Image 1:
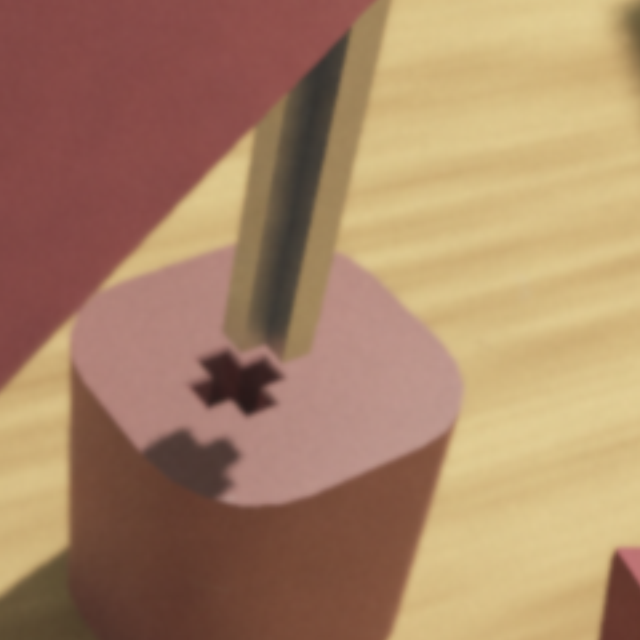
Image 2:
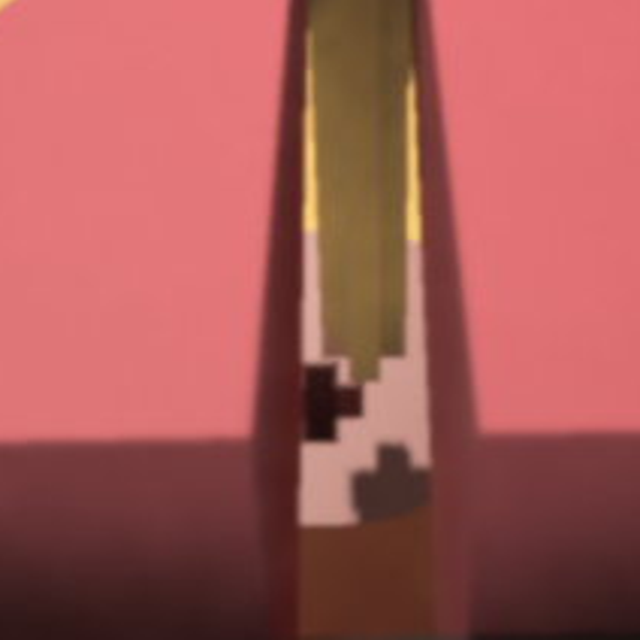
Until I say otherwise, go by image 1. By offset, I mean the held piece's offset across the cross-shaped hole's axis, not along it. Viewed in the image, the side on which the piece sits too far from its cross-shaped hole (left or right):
Right
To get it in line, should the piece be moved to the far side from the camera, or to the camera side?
To the far side from the camera, 4.1 mm.
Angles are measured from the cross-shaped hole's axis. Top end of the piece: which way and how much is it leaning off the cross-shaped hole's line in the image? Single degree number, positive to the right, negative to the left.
2°
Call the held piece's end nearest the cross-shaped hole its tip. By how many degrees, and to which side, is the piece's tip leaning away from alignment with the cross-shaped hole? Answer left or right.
2 degrees, left
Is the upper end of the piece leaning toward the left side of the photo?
No
